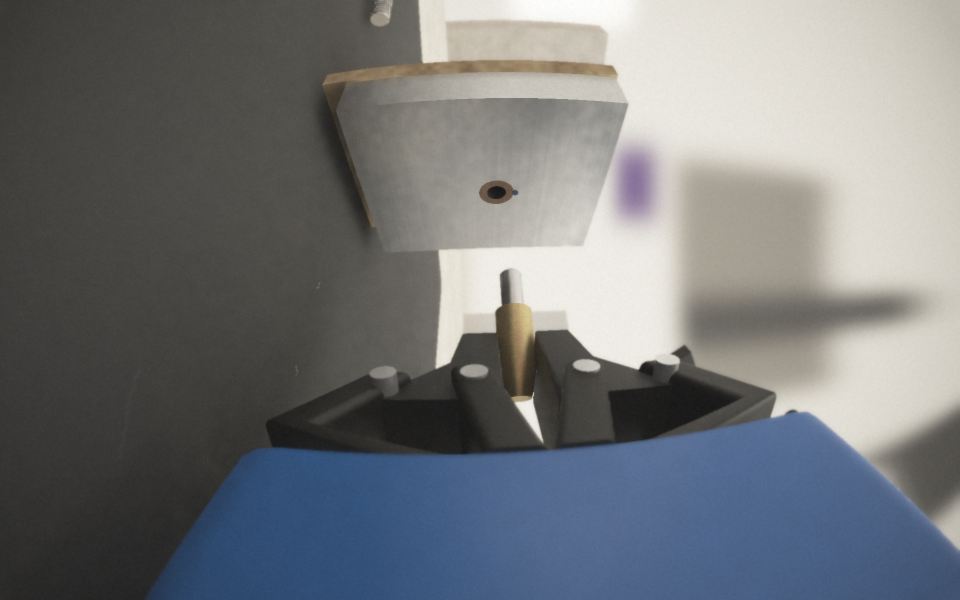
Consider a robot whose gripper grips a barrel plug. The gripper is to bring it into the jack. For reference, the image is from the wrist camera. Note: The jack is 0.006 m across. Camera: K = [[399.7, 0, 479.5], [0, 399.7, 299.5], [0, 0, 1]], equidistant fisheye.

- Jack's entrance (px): (496, 192)
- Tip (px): (510, 272)
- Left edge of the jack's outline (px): (486, 193)
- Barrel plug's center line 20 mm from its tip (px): (515, 346)
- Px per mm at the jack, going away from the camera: 2.2
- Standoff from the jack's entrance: 32.9 mm
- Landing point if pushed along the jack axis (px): (501, 178)
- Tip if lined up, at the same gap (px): (503, 284)

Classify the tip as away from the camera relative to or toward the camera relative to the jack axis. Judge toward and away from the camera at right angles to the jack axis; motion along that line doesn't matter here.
Toward

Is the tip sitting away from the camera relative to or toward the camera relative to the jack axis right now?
Toward

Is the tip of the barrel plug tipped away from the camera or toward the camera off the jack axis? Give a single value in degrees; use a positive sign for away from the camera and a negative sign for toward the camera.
0
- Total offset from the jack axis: 6.3 mm
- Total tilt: 0°
